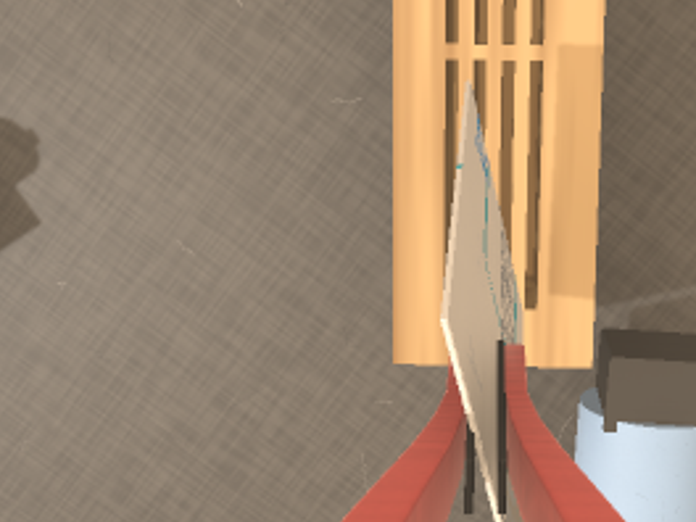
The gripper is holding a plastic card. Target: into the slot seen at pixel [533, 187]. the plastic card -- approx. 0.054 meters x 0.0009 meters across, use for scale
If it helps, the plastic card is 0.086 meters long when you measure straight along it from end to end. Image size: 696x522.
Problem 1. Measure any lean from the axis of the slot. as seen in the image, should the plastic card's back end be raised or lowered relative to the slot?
it should be raised.

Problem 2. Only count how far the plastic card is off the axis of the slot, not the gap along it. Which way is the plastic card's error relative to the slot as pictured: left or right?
Left

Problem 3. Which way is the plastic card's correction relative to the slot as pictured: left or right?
Right

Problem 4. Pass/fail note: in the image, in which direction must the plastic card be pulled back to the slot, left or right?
Right

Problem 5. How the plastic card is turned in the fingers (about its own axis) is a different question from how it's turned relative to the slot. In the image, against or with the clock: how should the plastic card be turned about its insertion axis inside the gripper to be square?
with the clock

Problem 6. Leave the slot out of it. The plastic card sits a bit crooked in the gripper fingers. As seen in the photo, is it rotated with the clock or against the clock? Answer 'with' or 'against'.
against

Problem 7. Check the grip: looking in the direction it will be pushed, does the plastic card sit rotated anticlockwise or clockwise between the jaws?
It sits rotated anticlockwise between the jaws.

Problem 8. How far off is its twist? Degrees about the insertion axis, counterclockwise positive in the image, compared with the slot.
+12.4

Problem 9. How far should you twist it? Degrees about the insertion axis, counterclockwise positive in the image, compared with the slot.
-12.4
